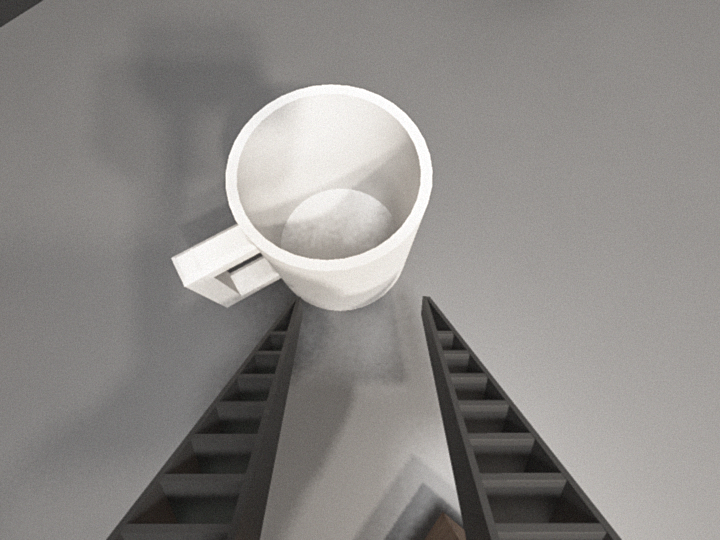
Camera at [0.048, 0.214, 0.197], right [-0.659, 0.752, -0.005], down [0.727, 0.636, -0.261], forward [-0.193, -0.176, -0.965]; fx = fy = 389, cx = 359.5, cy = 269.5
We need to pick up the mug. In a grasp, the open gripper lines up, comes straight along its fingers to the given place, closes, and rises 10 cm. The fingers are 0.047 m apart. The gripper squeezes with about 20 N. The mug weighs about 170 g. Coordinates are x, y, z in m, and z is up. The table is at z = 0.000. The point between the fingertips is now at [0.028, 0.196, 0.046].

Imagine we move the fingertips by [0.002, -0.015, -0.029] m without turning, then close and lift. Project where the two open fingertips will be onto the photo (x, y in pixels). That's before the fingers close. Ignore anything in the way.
[284, 298] and [384, 298]

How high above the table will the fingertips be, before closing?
0.017 m

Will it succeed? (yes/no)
no

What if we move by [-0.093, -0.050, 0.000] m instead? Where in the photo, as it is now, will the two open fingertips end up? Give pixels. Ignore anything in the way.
[361, 85] and [462, 85]

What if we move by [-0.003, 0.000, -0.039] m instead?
[318, 314] and [414, 314]

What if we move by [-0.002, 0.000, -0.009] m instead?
[307, 306] and [420, 306]

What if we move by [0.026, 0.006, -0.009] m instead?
[271, 367] and [389, 367]

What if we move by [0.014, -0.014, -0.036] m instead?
[271, 321] and [369, 321]

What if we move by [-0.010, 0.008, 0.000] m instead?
[334, 300] and [454, 300]
